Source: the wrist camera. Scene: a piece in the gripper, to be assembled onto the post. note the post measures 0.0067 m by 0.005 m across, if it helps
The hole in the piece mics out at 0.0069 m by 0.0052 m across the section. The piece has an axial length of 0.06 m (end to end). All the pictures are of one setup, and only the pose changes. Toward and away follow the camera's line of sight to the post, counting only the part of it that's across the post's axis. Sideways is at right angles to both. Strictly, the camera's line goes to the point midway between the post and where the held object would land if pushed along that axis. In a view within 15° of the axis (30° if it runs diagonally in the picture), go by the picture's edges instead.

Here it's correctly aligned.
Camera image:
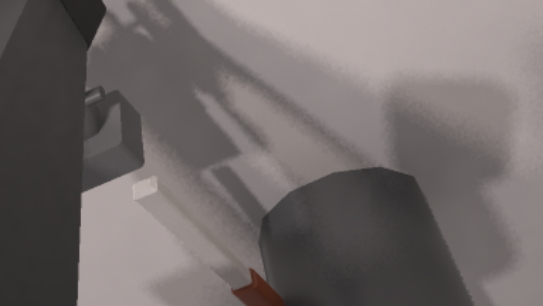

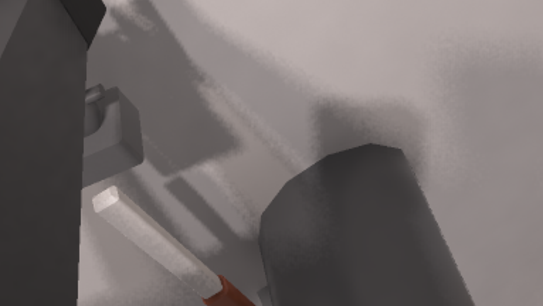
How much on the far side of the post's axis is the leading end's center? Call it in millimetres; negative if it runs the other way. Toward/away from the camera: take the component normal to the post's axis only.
-0.8
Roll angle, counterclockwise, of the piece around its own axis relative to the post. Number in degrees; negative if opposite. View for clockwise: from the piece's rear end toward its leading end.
-11
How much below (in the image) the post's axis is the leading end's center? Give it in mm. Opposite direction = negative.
-8.8
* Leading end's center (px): [108, 149]

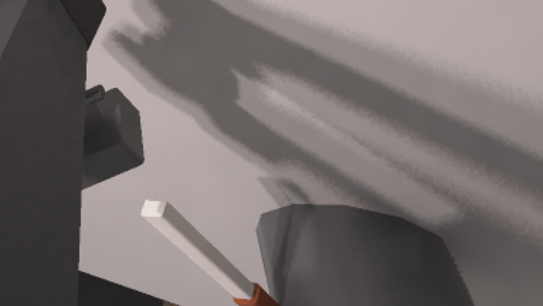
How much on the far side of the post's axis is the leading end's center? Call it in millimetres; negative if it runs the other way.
-0.9
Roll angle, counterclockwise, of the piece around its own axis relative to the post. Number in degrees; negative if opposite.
26
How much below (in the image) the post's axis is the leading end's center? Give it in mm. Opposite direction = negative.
-2.6
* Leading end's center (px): [108, 150]

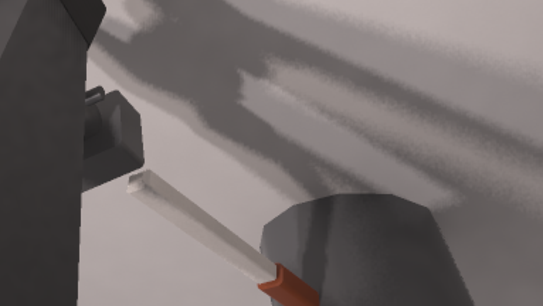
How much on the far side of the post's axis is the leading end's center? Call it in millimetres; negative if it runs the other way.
1.0
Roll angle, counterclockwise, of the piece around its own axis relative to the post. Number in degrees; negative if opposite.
10
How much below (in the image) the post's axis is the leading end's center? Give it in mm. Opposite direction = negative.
-1.1
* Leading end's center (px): [109, 153]

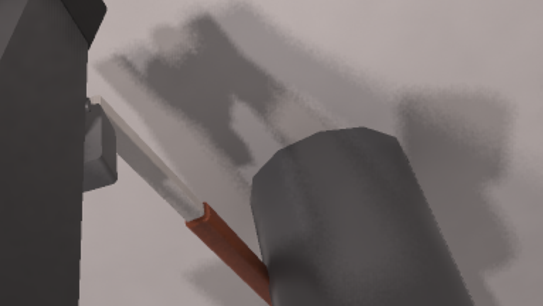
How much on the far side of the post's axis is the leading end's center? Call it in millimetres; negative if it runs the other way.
-17.1
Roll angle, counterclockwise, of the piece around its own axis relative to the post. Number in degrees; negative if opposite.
0
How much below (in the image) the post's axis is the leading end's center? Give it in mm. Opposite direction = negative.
11.6
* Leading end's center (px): [79, 165]

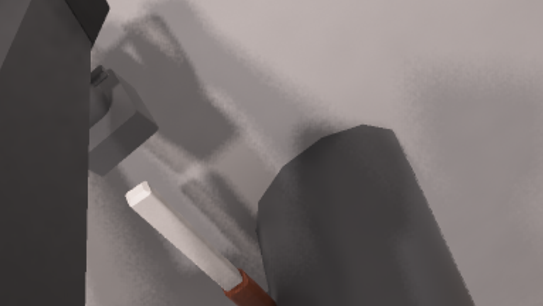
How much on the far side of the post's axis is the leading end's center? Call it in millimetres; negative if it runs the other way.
-1.9
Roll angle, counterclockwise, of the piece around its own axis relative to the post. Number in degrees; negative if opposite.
3
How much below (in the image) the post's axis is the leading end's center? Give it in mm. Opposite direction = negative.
-7.4
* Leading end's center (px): [117, 131]

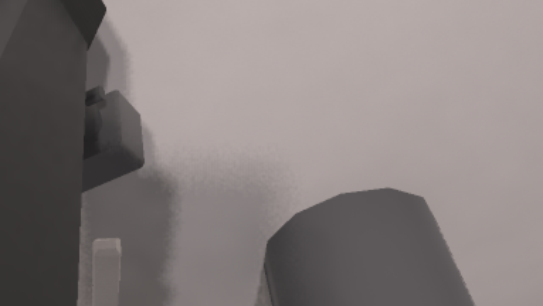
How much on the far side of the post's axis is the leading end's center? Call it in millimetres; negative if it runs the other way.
7.8
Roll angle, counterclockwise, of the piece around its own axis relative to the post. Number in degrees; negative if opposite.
0
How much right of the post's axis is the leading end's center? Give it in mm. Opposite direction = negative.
-0.2
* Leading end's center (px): [109, 153]

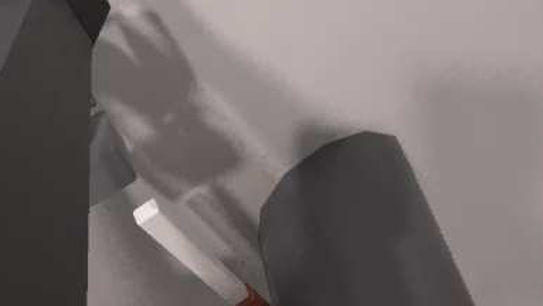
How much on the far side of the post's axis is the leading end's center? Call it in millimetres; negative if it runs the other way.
-8.3
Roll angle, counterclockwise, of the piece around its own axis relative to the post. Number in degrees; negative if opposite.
0
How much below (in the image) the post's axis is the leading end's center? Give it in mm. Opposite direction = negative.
2.2
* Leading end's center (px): [95, 179]
